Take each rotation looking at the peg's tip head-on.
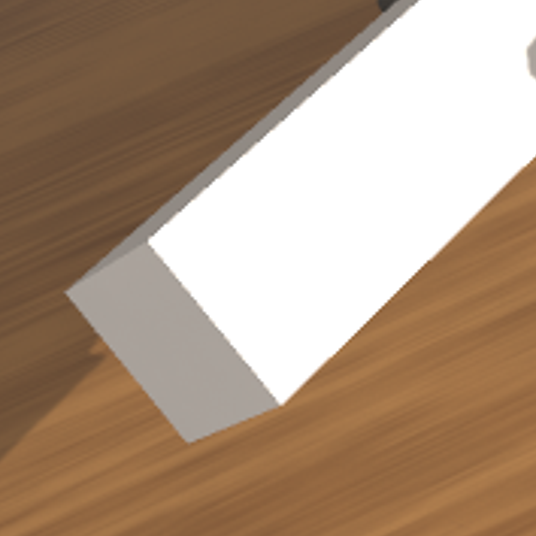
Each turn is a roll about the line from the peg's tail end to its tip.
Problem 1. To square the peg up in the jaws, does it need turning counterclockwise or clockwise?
Clockwise
